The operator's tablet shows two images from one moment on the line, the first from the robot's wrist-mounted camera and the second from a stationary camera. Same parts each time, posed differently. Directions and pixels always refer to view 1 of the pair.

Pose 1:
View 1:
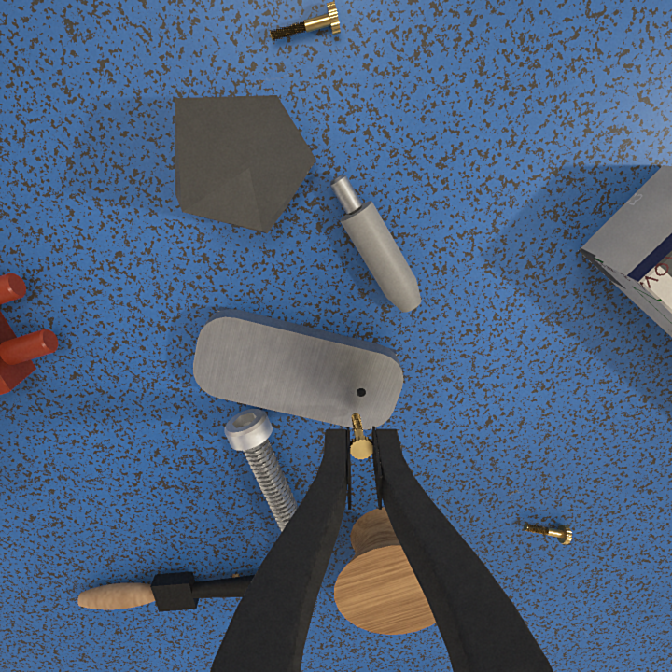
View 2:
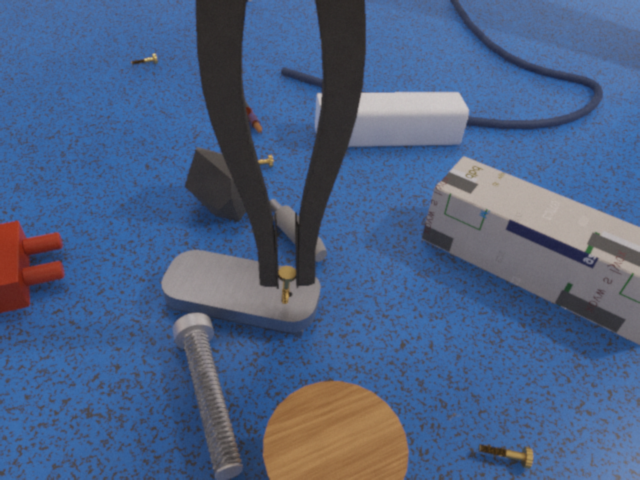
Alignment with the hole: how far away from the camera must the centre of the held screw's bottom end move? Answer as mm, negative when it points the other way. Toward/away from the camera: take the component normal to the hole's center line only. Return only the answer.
-7
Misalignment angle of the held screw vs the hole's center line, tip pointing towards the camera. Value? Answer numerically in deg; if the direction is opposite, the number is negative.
0
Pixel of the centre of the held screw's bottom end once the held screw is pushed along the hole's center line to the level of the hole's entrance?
[355, 410]

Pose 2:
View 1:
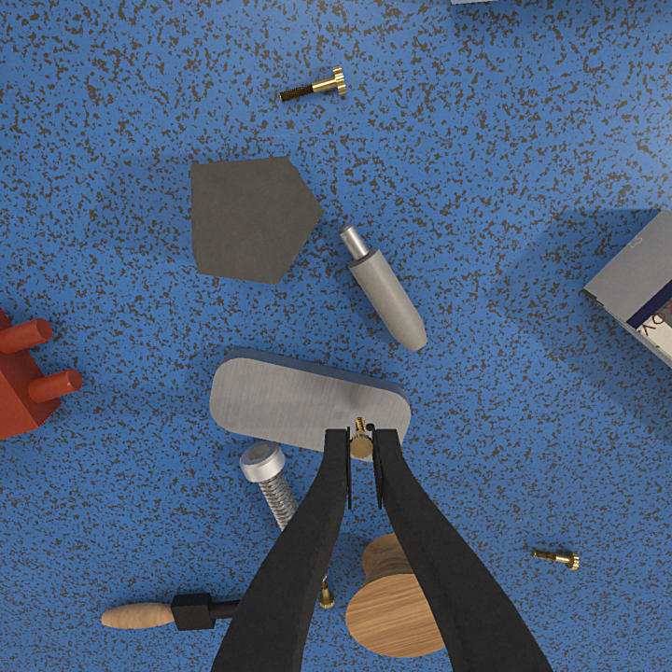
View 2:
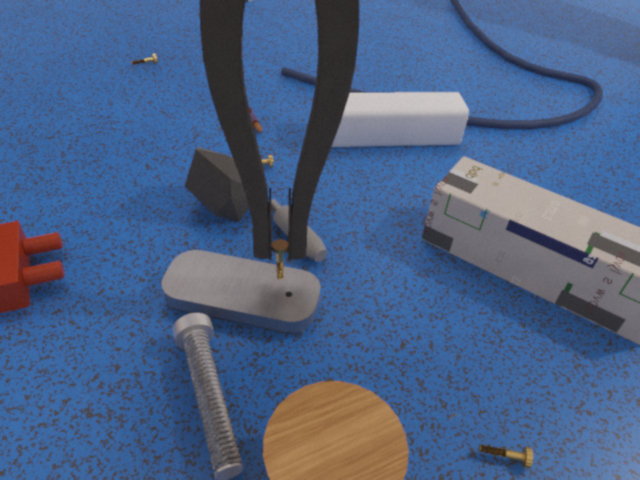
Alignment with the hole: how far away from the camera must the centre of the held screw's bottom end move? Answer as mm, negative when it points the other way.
6
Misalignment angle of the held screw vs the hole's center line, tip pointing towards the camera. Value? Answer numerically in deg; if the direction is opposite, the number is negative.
-7
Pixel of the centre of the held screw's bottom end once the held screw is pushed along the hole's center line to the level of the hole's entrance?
[359, 413]
